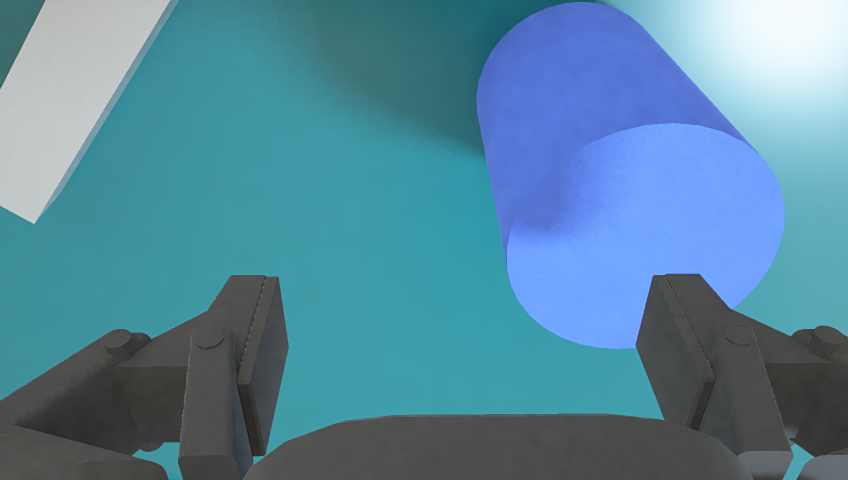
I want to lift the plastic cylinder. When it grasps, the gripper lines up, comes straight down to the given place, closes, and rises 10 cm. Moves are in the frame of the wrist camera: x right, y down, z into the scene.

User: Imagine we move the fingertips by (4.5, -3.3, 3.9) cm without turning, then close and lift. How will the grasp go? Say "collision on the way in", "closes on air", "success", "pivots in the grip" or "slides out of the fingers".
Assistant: success

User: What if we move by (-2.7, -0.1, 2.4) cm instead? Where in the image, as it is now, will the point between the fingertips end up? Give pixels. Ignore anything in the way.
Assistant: (342, 297)

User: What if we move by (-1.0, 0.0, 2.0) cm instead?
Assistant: (417, 302)

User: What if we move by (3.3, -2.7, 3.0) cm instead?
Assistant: (592, 188)
